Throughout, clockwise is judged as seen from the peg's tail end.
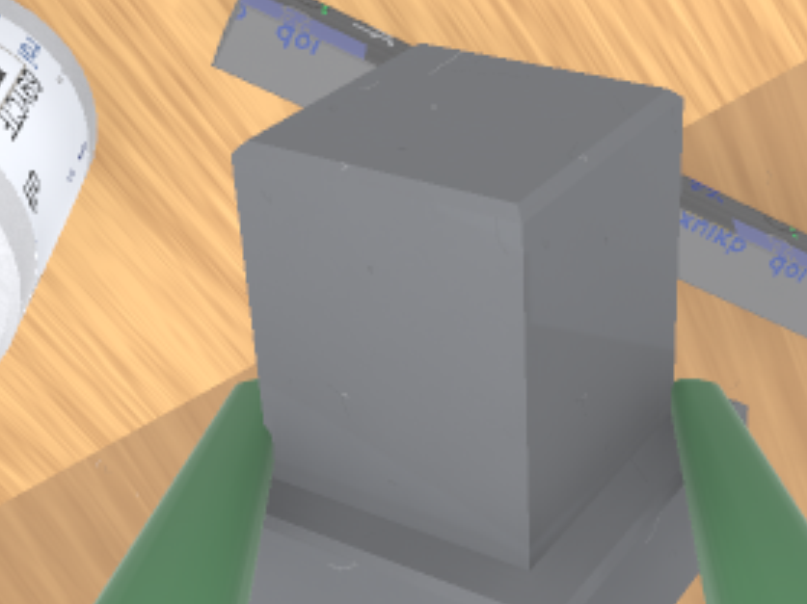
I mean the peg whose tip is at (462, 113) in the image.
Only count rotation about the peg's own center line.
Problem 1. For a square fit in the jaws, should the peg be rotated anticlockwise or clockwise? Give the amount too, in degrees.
32 degrees clockwise
